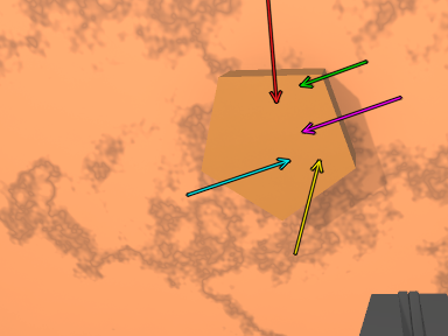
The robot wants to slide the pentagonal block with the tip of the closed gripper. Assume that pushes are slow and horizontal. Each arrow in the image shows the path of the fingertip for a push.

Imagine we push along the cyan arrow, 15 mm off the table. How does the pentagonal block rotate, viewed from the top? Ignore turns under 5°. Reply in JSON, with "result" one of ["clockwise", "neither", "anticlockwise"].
{"result": "anticlockwise"}

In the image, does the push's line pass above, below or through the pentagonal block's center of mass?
Below it

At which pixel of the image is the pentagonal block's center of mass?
(279, 138)

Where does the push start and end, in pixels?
From (187, 194) to (288, 160)
